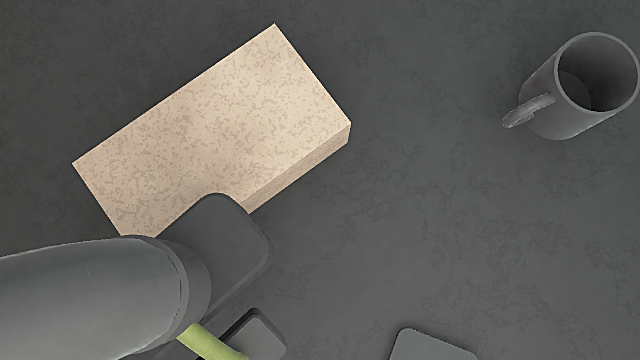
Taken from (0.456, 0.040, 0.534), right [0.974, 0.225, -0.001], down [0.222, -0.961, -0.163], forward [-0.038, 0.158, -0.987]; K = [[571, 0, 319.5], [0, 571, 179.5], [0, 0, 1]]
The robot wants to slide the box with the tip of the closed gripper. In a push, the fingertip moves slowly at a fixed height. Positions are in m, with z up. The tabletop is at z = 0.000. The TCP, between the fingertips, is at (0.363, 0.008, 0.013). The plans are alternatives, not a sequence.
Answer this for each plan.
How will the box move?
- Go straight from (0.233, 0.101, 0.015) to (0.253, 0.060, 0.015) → It slides, and turns counterclockwise by about 15° (seen from above).
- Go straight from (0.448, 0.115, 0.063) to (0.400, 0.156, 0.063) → It slides, and turns counterclockwise by about 15° (seen from above).
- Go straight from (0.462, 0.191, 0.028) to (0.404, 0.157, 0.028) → It slides along with almost no turn.
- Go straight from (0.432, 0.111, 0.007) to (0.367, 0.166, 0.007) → It slides, and turns counterclockwise by about 30° (seen from above).
